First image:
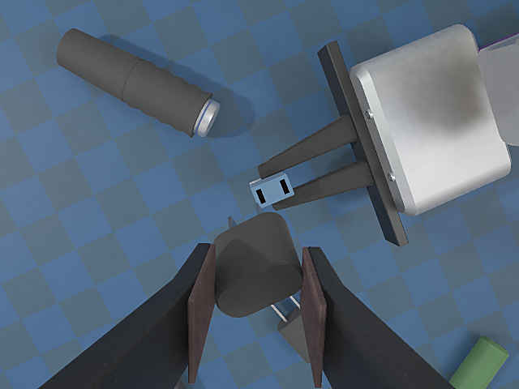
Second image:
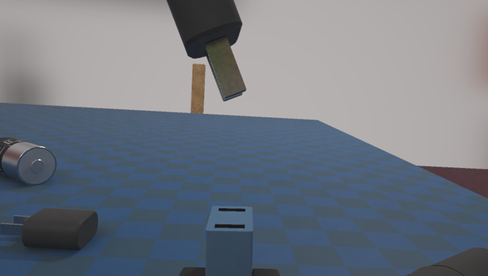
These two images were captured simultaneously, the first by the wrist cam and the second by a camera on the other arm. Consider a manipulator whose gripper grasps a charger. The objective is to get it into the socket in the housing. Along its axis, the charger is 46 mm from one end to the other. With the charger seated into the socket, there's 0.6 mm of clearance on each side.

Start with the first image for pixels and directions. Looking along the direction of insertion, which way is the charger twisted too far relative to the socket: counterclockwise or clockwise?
counterclockwise

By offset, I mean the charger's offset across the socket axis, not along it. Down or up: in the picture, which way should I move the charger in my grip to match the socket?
up

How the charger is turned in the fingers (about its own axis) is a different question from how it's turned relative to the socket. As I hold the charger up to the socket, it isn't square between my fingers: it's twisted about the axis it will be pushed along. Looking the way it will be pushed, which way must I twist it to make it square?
Clockwise

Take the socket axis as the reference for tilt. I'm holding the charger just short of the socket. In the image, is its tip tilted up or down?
Up

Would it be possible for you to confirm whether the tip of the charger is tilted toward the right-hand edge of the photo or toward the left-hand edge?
It is tilted toward the left-hand edge.

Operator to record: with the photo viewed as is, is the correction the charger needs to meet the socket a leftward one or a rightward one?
Rightward

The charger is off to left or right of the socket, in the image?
Left

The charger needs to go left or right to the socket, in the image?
Right
